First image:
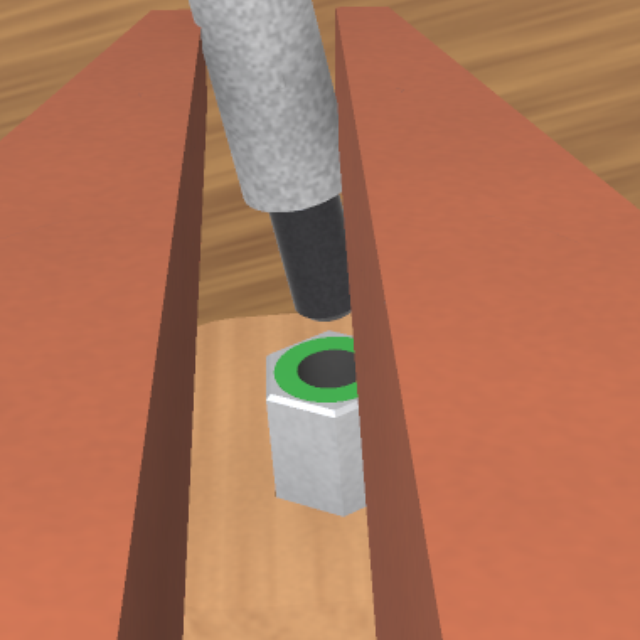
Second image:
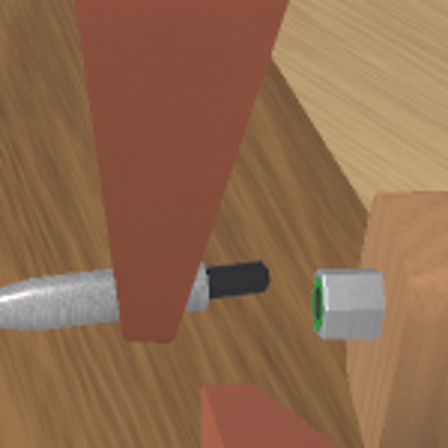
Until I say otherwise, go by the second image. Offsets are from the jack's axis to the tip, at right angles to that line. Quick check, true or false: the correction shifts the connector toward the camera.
False
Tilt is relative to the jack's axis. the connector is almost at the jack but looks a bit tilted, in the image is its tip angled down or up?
its tip is angled up.
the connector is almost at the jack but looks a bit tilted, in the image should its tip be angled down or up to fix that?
its tip should be angled down.
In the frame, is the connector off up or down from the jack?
up
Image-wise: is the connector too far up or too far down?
Too far up
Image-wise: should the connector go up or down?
Down
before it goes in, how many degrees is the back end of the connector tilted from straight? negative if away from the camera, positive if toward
+6°
